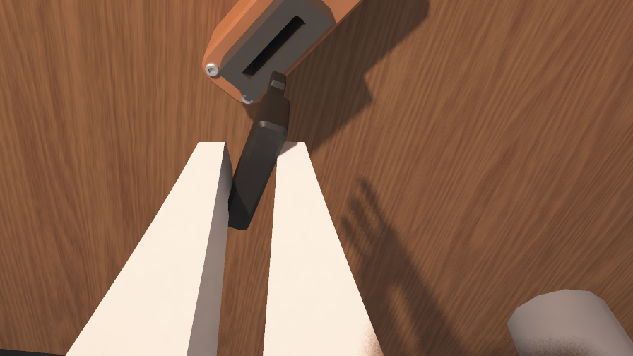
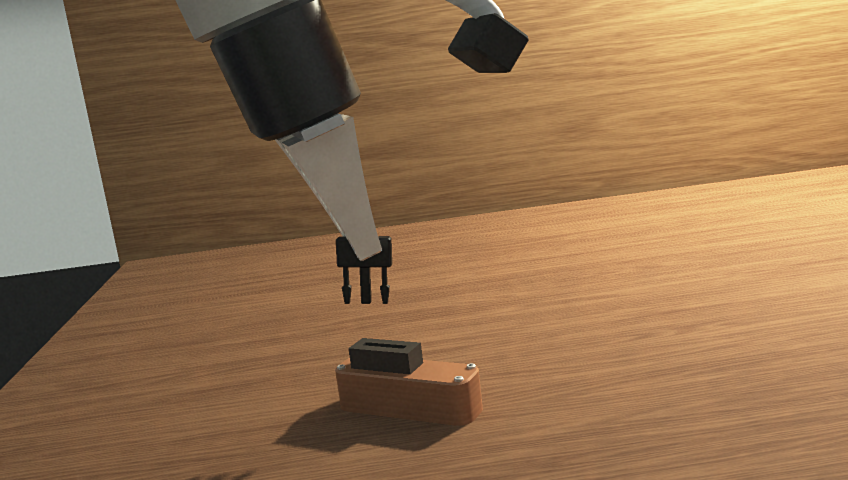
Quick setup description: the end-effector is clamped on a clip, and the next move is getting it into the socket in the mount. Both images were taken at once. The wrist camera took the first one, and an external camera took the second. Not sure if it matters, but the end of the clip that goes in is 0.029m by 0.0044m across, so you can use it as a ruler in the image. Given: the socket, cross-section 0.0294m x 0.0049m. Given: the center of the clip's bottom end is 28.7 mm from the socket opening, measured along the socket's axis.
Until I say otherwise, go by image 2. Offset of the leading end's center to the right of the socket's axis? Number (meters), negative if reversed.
-0.0073
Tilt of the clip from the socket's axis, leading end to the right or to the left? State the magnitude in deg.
5.0° left
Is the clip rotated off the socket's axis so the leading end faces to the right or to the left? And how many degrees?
5.0° left
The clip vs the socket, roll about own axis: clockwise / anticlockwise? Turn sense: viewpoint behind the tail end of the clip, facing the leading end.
anticlockwise
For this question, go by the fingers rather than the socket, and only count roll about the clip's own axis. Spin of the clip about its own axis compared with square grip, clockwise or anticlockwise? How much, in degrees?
22.0° clockwise
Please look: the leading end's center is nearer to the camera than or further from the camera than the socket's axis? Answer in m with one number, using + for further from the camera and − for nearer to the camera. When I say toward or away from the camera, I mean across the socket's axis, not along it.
-0.0003
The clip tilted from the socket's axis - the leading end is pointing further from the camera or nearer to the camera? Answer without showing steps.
nearer
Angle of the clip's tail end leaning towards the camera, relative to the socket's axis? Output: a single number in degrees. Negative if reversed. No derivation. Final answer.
-1.6
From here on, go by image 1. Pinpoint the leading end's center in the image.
(265,109)
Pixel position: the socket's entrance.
(273,49)
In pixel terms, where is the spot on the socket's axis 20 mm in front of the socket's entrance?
(269,75)
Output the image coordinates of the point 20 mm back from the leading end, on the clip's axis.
(259,140)
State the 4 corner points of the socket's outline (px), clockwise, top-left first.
(296,14), (306,24), (251,81), (241,72)
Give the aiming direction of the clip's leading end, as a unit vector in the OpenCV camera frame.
[0.00, -0.55, 0.83]
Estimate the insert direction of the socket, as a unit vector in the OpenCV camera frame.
[-0.01, -0.63, 0.78]
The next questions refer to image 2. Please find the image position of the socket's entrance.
(384,345)
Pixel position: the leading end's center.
(366,303)
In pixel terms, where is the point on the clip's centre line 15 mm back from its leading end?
(365,279)
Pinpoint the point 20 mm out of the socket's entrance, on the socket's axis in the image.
(380,314)
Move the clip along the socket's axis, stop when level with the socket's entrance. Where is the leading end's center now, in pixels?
(372,347)
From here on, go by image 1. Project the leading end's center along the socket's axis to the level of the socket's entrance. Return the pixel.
(271,68)
